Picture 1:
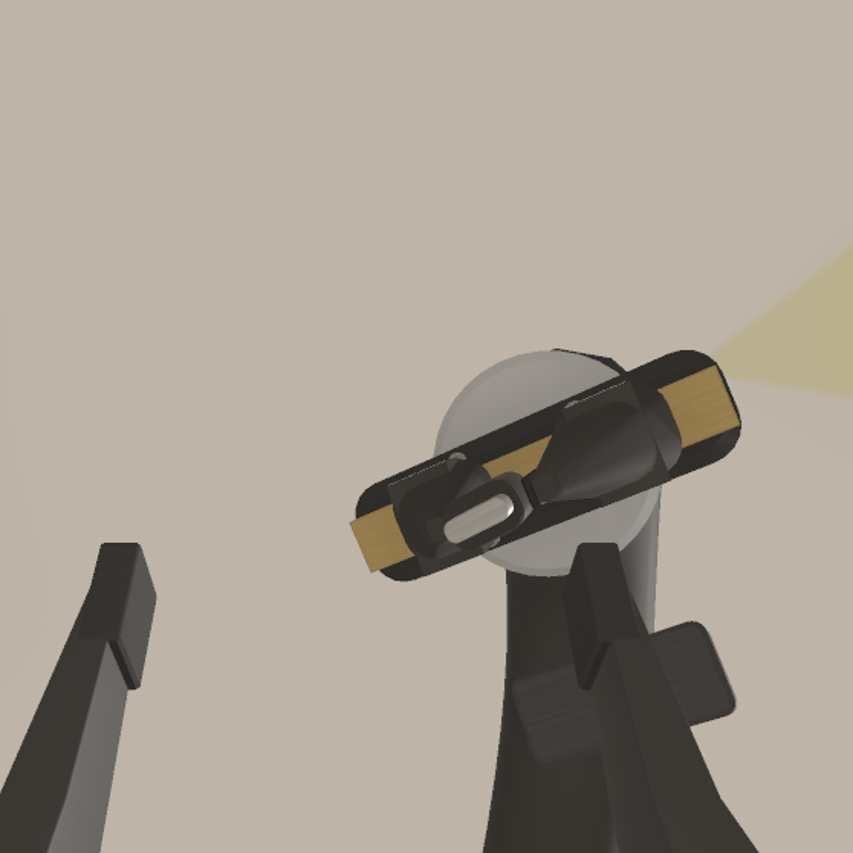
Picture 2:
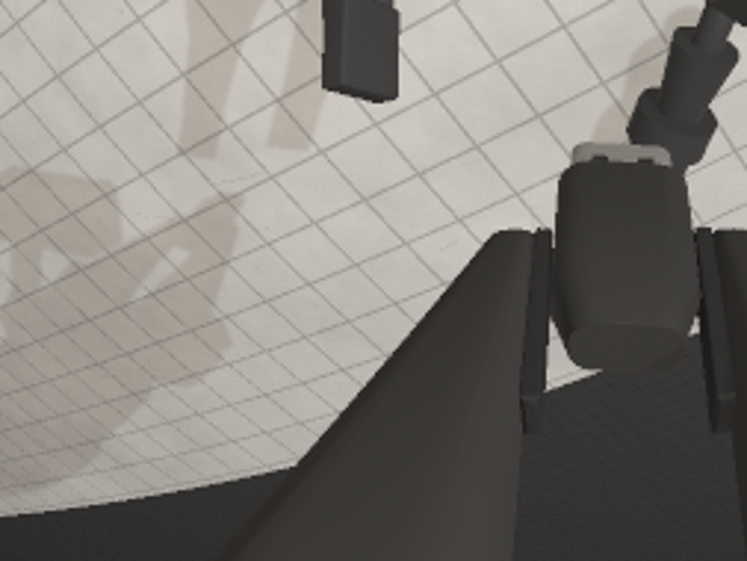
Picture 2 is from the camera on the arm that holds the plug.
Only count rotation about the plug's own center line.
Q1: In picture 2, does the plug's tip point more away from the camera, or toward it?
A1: Away
